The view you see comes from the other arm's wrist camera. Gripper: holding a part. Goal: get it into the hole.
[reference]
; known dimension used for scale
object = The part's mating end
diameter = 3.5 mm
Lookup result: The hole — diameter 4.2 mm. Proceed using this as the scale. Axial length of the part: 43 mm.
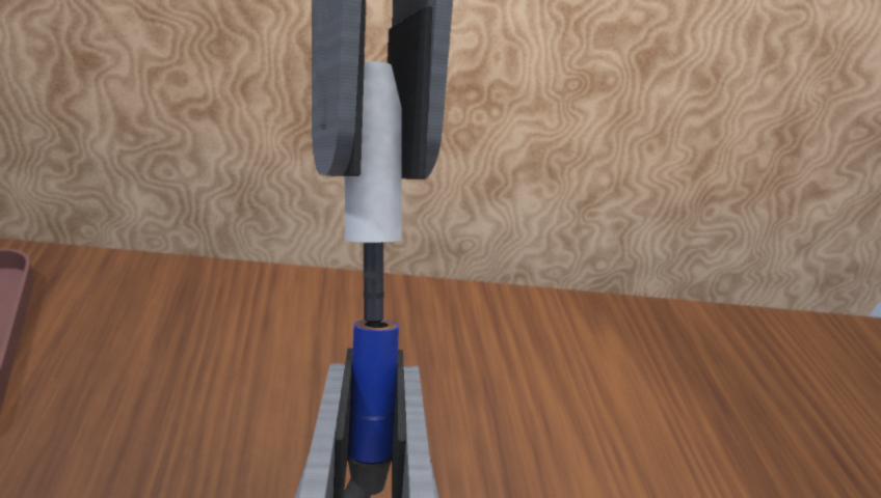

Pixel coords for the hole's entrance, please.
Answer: (376, 324)
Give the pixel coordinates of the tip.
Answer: (373, 321)
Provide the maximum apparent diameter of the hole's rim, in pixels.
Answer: 24 px
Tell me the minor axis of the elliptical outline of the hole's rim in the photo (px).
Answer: 6 px
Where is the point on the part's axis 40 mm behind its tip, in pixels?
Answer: (372, 84)
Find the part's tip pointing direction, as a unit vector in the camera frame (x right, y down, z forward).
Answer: [0.00, 1.00, 0.08]
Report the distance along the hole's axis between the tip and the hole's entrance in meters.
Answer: 0.001 m
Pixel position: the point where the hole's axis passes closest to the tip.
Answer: (376, 320)
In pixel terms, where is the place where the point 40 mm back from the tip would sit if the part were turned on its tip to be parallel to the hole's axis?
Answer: (385, 82)
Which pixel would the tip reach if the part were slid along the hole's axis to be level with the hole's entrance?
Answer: (373, 326)
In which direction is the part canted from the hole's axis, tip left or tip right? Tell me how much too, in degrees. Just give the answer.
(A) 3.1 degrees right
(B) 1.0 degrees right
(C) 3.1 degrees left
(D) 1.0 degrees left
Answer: A
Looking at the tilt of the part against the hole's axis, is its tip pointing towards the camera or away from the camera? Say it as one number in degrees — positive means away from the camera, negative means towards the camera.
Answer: -3.8
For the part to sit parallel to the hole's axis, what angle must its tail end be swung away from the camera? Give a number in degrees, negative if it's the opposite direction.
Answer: -3.8
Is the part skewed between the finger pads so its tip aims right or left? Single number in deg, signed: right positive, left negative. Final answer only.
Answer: 1.7
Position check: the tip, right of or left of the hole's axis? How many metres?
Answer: 0.000 m
